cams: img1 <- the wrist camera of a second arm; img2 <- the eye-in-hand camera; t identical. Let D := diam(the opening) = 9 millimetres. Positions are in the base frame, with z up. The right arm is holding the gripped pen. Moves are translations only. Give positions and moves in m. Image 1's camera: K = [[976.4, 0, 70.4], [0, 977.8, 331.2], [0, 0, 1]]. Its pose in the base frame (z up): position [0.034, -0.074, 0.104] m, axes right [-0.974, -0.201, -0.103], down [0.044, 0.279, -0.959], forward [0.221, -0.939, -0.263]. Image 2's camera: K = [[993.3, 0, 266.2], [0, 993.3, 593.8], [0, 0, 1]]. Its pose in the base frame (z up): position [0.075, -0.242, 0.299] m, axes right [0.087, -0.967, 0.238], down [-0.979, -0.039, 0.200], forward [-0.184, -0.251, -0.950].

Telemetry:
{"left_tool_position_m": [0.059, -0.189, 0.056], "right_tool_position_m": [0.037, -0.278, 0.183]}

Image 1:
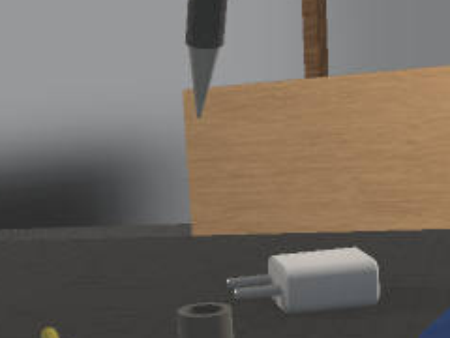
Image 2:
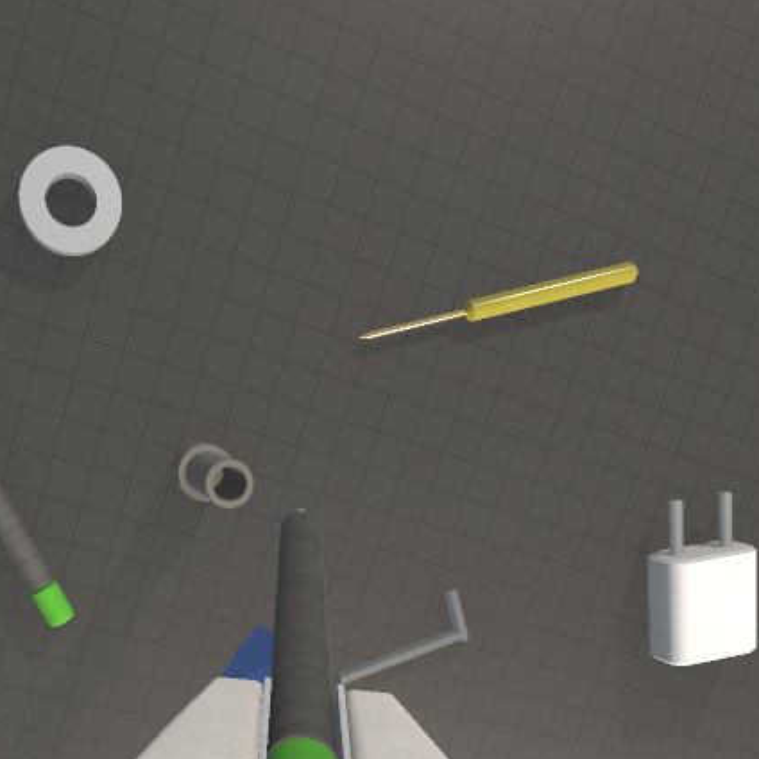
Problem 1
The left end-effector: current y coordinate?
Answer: -0.189 m
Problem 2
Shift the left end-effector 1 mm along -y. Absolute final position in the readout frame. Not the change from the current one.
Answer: [0.059, -0.190, 0.056]
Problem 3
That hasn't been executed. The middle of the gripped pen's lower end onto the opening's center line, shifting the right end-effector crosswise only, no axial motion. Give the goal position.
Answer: [0.038, -0.271, 0.183]
